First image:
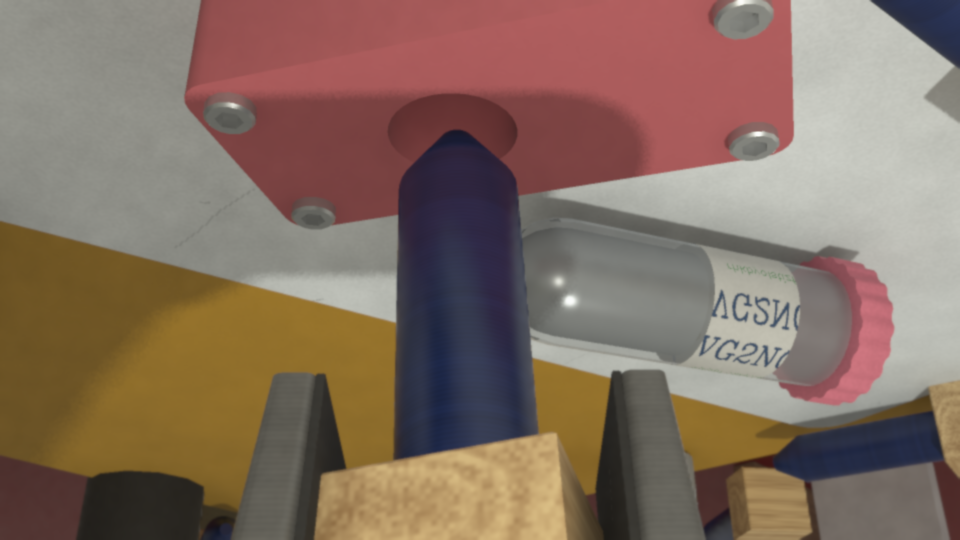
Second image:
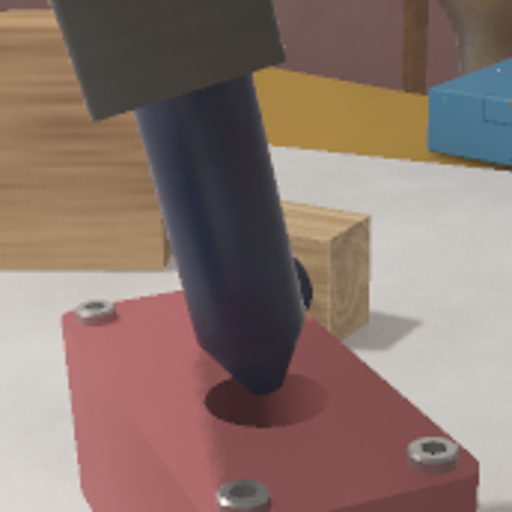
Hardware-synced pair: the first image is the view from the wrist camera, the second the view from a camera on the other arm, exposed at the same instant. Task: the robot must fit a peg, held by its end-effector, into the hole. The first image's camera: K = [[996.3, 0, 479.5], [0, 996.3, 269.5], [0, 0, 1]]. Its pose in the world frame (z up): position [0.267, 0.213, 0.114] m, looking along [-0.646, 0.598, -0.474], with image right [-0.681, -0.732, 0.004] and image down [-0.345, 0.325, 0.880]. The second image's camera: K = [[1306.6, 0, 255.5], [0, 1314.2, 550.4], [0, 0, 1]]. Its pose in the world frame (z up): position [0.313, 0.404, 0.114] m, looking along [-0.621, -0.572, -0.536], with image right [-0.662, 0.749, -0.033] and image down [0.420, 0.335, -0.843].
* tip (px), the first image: (456, 142)
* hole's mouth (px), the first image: (452, 134)
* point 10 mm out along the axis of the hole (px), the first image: (452, 195)
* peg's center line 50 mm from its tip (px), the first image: (467, 472)
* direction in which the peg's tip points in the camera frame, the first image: [-0.04, -0.77, 0.63]
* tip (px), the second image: (266, 387)
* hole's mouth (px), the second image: (267, 398)
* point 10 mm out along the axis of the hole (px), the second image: (265, 332)
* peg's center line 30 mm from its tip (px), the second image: (214, 180)
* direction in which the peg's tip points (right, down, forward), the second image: [0.23, 0.83, 0.51]
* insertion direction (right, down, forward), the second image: [0.03, 0.84, 0.54]
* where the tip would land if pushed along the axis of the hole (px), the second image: (266, 397)
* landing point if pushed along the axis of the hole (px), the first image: (456, 133)

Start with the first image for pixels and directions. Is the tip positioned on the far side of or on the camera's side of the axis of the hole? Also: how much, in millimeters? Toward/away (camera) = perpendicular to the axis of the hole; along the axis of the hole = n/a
camera's side, 0.1 mm

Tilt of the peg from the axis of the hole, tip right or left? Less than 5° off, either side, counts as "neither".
neither

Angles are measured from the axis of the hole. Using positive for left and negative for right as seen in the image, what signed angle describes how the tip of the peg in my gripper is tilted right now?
1.6°

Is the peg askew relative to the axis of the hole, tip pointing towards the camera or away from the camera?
away

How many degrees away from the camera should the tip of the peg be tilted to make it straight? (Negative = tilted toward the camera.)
-11.2°
